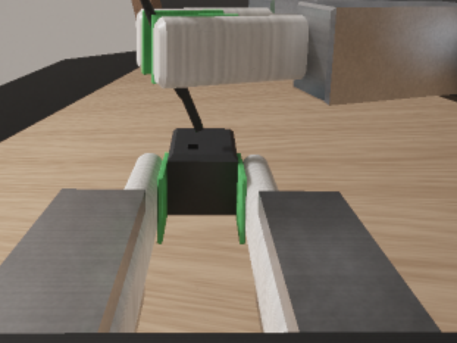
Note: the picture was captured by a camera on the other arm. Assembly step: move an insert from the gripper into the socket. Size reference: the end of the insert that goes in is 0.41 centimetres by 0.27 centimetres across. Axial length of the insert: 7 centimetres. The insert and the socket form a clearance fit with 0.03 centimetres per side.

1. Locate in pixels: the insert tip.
x=199, y=127
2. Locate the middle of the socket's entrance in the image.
x=193, y=146
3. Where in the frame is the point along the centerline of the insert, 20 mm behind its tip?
x=176, y=73
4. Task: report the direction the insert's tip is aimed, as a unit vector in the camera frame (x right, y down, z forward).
[0.30, 0.83, 0.46]
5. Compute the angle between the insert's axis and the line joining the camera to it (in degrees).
57
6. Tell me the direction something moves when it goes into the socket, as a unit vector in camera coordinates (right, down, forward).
[-0.03, 0.98, 0.21]
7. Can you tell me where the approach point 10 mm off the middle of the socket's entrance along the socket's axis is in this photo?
x=193, y=115
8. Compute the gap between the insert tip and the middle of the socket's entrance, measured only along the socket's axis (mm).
6.2
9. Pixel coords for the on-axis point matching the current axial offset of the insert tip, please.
x=193, y=127
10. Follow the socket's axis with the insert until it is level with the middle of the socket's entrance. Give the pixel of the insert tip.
x=198, y=146
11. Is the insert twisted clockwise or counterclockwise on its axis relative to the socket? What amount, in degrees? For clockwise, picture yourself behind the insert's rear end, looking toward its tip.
Hard to tell from this view: probably between 17° clockwise and 35° counterclockwise. A closer look or another angle would help.
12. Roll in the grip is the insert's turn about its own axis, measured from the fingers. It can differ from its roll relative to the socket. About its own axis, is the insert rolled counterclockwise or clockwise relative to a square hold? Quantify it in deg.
Hard to tell from this view: probably between 34° clockwise and 18° counterclockwise. A closer look or another angle would help.
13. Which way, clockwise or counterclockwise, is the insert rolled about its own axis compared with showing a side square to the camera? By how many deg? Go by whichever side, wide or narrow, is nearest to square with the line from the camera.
Can't tell exactly from this view: probably between 48° clockwise and 4° counterclockwise. A closer look or another angle would help.
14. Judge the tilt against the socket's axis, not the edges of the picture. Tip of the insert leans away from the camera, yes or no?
Yes
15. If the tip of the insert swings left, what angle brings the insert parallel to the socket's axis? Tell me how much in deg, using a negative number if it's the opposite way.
20
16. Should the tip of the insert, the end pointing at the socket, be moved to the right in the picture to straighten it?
No
